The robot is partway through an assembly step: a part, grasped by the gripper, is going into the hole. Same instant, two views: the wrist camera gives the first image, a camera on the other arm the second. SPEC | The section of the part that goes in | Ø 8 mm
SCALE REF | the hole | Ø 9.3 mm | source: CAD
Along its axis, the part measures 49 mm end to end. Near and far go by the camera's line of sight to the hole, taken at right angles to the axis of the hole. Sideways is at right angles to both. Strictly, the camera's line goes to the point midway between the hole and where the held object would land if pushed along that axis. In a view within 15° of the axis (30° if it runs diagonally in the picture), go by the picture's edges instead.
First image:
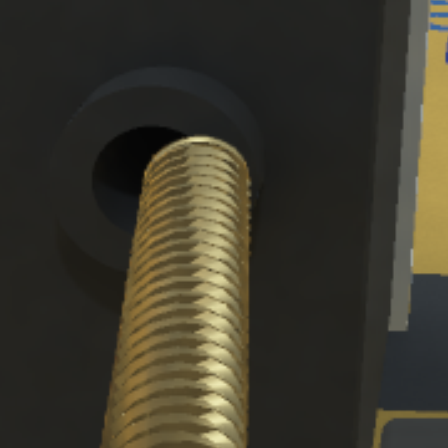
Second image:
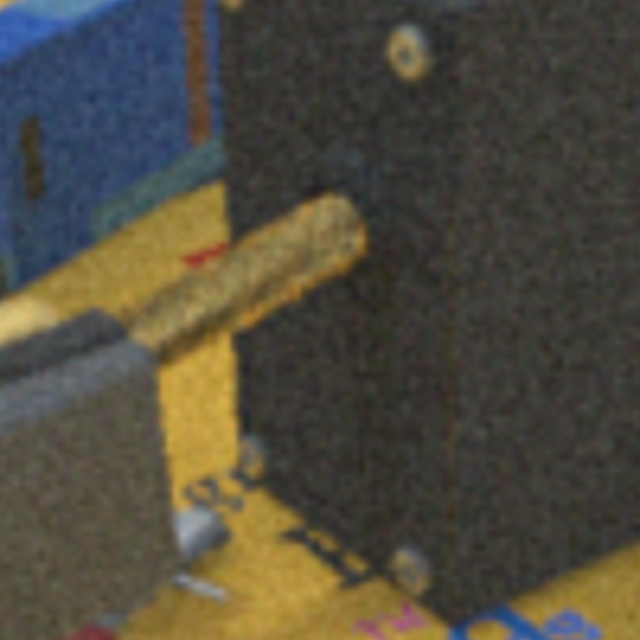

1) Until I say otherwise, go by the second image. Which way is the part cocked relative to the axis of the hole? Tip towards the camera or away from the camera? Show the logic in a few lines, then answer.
If it were straight, the part would be seen about 57° from end-on
It's seen about 50° from end-on
Its back end leans 57 - 50 = 7° towards the camera, so its tip points away from the camera
Answer: Away
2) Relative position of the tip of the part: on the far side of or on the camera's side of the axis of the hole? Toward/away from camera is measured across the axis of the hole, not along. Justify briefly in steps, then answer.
The second image: tip at (339, 228), hole at (326, 223)
The first image: tip at (196, 179), hole at (153, 182)
Let g be the gap along the axis, d the offset away from the second image's camera, and s the offset downward in the second image
s ≈ 1.0 mm
In the second image it looks -1.1 mm out along the axis: 0.84 g + 0.54 d = -1.1
In the first image it looks 2.8 mm across the axis (right is positive): -0.59 d + 0.81 s = 2.8
Solving: g = 0.9 mm, d = -3.4 mm
Answer: Camera's side
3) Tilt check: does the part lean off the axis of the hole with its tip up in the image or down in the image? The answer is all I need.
Up
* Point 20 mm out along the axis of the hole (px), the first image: (67, 342)
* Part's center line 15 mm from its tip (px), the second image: (242, 284)
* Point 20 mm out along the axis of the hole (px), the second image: (173, 275)
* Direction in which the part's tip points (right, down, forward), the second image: [0.75, -0.39, 0.54]
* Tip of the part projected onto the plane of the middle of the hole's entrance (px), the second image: (346, 226)
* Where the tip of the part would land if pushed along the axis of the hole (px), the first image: (199, 174)
